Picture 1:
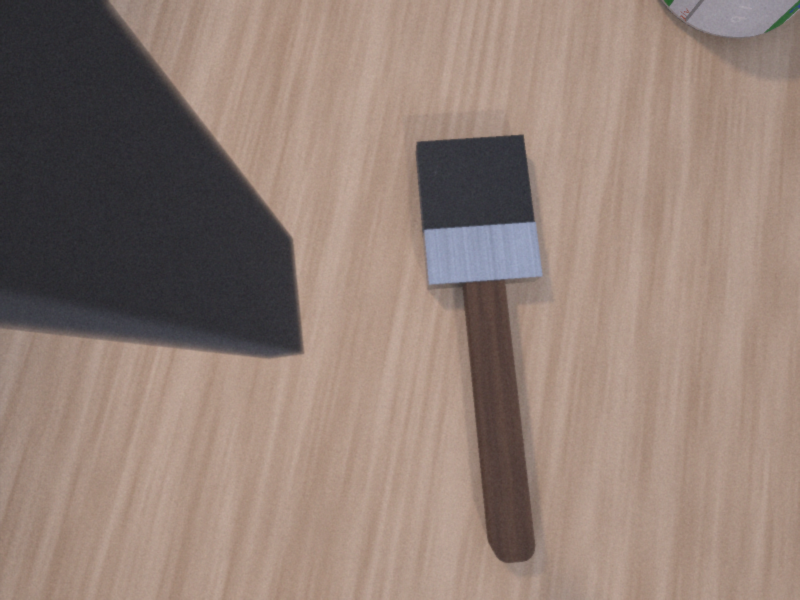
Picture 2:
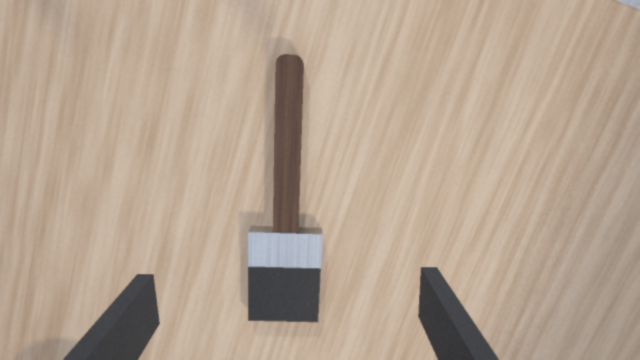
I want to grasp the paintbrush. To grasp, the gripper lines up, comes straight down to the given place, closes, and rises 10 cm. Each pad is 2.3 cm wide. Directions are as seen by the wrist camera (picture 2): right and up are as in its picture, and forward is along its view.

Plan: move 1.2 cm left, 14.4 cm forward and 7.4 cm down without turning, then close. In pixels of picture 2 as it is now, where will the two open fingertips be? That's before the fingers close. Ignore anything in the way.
(217, 339) and (357, 335)

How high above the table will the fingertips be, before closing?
0.7 cm

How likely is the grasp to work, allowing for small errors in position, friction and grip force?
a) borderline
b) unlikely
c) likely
b

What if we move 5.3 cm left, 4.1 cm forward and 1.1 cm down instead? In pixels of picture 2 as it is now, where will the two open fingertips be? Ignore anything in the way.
(86, 296) and (296, 291)

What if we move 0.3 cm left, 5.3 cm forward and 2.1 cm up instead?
(190, 231) and (389, 227)

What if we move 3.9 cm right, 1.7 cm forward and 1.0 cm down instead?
(257, 309) and (493, 303)

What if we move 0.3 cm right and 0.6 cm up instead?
(165, 282) and (427, 276)
